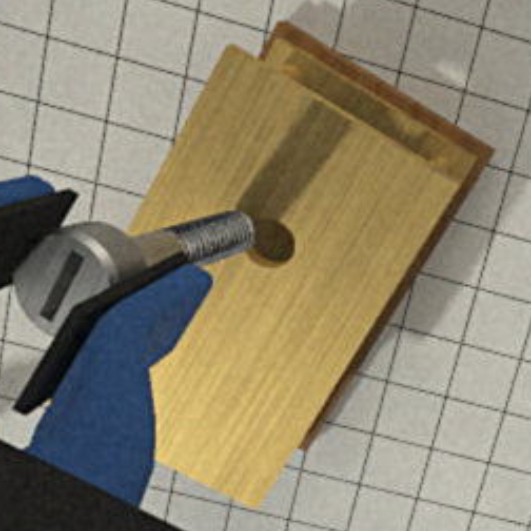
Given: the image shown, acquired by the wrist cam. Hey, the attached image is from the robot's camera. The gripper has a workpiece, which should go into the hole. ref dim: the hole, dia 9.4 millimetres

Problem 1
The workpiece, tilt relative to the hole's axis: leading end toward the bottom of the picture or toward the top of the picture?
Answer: down
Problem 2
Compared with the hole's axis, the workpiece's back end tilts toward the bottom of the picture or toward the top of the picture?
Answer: up
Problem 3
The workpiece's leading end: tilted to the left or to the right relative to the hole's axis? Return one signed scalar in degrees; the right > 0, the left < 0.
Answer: 8
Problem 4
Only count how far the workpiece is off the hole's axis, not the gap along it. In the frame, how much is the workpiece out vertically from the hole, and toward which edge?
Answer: 3.2 mm, toward the top edge
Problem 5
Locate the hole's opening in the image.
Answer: (269, 243)
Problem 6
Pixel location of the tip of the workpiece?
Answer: (235, 231)
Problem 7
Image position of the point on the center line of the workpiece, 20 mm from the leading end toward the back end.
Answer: (158, 256)
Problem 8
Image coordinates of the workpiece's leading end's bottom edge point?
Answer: (236, 252)
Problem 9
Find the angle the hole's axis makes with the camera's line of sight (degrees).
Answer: 28
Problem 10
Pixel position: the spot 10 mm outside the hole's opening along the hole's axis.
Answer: (246, 261)
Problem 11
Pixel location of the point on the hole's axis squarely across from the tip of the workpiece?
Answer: (262, 248)
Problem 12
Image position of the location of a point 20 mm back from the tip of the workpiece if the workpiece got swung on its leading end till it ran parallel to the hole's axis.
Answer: (178, 269)
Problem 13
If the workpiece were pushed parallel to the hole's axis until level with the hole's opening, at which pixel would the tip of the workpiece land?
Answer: (242, 226)
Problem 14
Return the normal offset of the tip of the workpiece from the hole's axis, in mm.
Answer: 5.5
